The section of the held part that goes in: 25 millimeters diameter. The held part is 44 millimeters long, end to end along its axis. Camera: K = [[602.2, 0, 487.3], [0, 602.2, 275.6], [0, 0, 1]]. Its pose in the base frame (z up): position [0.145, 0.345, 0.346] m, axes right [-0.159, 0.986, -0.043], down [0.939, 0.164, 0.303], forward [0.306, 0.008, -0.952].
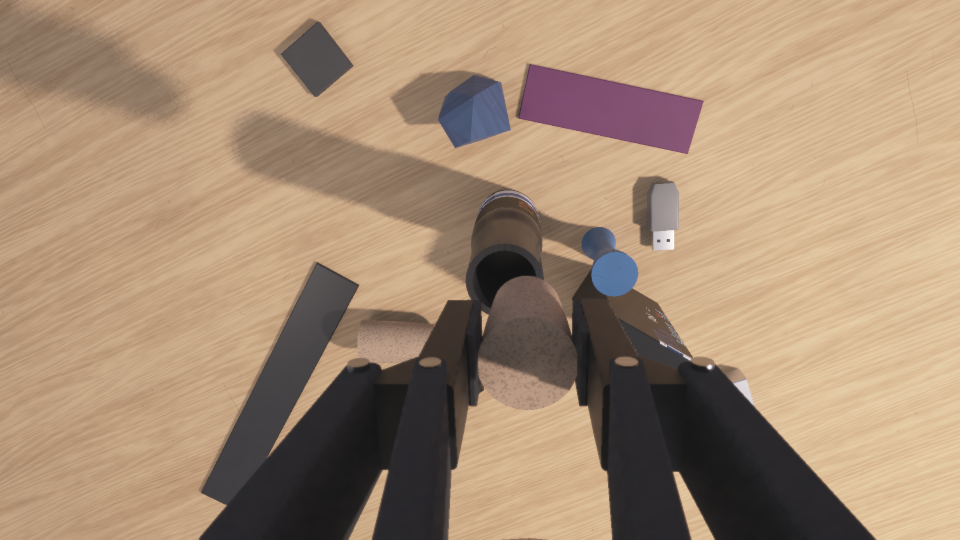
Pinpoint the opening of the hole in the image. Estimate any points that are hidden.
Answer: (504, 281)
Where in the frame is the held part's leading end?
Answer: (526, 308)
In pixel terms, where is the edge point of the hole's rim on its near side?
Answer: (504, 250)
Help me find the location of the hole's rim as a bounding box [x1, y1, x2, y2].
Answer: [472, 250, 536, 311]
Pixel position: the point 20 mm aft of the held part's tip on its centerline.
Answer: (526, 330)
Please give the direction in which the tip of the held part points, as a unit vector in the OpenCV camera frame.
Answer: [0.06, -0.29, 0.96]
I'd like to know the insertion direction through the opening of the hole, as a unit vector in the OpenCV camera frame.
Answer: [0.04, -0.30, 0.95]
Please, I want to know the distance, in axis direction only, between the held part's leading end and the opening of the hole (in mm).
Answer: 43.0 mm
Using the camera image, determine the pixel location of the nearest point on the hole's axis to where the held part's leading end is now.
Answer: (502, 321)
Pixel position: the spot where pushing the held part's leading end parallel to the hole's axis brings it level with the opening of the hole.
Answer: (524, 269)
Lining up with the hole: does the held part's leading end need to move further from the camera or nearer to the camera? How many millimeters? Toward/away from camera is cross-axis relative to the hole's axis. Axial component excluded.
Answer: further, 5.0 mm
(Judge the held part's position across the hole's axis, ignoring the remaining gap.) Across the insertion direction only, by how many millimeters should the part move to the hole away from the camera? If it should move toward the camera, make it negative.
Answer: +5.0 mm
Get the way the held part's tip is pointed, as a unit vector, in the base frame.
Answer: [0.01, 0.02, -1.00]
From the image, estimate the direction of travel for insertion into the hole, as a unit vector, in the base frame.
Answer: [0.00, 0.00, -1.00]
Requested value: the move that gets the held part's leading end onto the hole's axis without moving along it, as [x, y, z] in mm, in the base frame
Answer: [6.2, -7.0, 0.0]
